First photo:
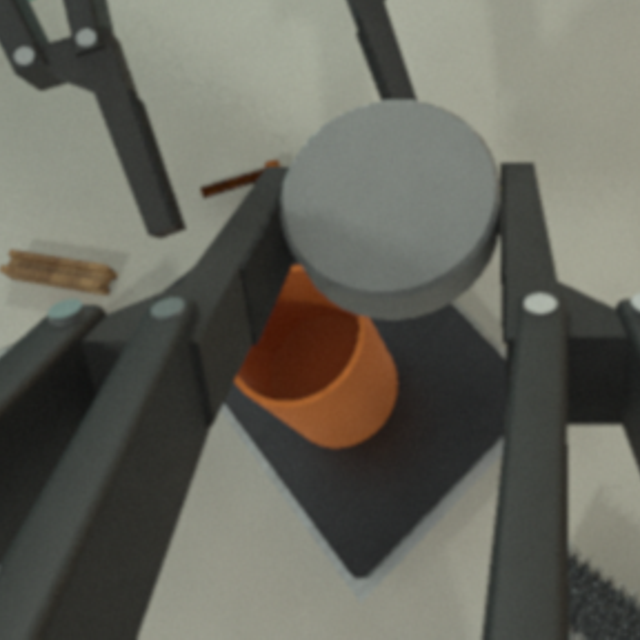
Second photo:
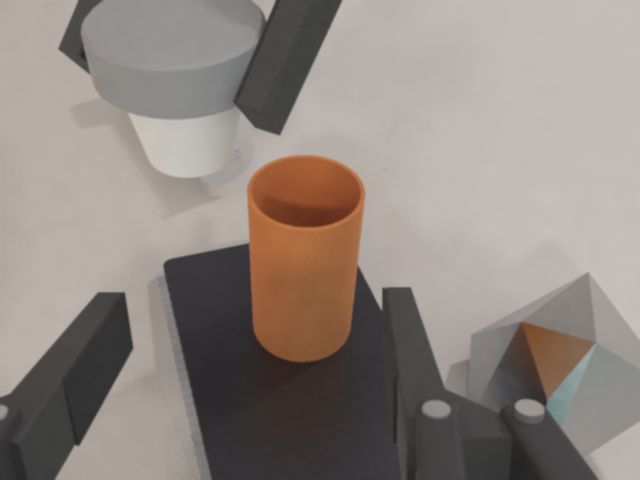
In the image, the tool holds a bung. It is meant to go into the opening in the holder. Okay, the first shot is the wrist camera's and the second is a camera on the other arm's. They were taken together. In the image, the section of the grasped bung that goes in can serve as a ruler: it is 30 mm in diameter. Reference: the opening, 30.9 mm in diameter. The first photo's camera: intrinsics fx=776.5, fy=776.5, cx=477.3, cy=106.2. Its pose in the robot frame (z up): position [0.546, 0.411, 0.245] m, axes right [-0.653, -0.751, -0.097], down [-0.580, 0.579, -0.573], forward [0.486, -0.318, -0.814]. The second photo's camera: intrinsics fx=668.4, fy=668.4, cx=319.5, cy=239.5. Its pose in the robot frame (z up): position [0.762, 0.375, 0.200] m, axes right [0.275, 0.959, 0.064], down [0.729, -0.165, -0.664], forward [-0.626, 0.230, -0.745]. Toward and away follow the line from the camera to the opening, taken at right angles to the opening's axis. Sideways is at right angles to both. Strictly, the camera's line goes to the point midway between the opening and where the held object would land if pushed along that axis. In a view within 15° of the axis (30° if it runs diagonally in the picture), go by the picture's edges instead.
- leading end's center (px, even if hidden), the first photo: (412, 263)
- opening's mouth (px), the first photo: (294, 333)
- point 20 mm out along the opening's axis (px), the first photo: (271, 306)
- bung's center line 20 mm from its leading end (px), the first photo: (401, 227)
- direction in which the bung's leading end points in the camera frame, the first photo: [0.04, 0.54, 0.84]
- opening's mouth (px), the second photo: (306, 190)
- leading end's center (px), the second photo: (191, 150)
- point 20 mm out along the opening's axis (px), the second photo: (308, 131)
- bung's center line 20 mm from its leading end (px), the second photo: (183, 85)
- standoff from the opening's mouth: 12 mm
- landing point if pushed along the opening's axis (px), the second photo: (195, 184)
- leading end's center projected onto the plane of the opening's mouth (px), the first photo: (417, 280)
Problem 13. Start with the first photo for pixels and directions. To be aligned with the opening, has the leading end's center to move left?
yes
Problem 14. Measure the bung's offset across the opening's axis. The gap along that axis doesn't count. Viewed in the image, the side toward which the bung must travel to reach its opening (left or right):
Left
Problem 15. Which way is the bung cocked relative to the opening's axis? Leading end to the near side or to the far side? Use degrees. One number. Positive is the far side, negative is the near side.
-1
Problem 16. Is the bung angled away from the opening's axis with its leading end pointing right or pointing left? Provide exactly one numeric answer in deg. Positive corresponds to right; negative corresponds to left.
-1
